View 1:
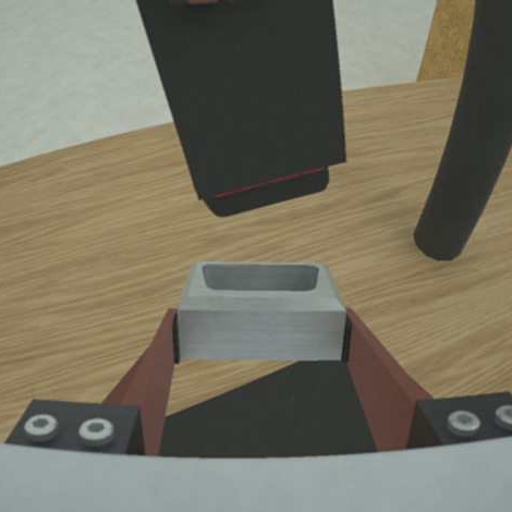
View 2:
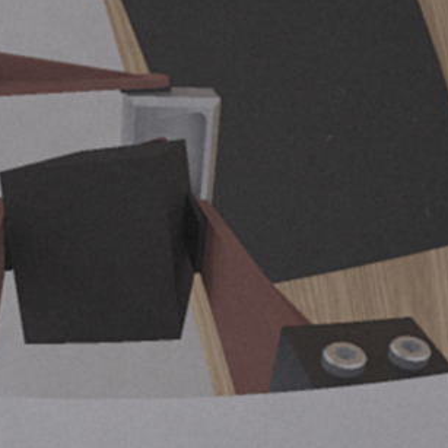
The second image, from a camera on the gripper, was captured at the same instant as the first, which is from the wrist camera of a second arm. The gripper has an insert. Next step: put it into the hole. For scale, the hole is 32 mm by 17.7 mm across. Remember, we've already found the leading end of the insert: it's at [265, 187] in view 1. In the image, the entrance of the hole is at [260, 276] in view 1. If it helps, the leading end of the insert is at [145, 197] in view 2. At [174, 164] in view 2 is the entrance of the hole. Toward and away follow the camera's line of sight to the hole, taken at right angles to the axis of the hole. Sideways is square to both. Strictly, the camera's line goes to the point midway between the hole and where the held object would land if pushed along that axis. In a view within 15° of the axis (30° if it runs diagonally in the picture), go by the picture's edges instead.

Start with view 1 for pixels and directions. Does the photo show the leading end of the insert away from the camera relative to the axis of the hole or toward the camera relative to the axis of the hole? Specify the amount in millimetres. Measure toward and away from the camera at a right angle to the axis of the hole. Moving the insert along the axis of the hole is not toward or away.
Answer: Toward, 11.6 mm
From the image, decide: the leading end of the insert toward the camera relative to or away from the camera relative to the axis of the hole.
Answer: Toward
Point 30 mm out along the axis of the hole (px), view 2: [192, 202]
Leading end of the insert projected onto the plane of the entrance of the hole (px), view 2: [135, 165]
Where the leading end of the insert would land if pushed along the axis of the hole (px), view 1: [263, 295]
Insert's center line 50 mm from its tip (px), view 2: [100, 244]
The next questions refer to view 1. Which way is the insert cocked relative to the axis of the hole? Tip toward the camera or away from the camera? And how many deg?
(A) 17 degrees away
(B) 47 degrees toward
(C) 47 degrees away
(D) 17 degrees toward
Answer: A
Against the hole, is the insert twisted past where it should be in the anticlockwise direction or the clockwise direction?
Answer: anticlockwise
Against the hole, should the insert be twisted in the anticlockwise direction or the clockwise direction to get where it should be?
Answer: clockwise
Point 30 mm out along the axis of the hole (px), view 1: [262, 161]
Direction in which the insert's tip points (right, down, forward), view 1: [0.20, 0.78, 0.59]
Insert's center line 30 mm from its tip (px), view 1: [238, 55]
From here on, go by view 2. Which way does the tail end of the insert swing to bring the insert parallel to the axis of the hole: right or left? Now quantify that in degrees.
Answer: Right, 11 degrees
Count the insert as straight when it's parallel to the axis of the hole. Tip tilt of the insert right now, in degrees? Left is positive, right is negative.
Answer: -11°
